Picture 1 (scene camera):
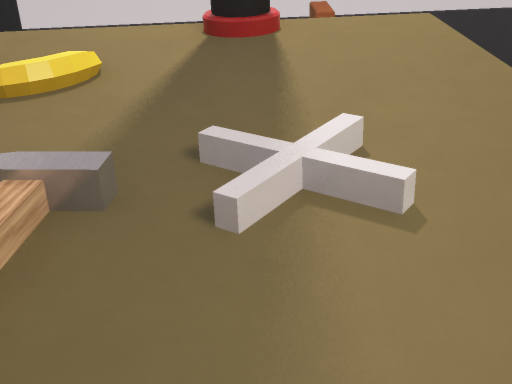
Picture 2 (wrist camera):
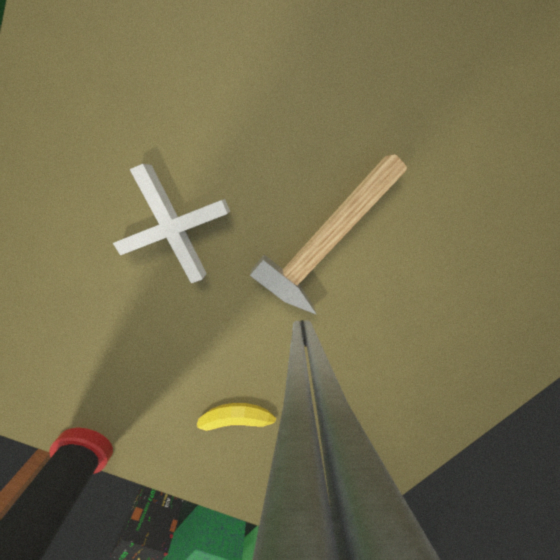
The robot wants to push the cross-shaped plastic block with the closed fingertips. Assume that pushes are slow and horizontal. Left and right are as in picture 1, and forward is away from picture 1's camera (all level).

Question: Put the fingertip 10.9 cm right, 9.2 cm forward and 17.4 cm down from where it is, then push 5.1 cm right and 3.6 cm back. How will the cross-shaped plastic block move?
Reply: It slides, and turns clockwise by about 35° (seen from above).
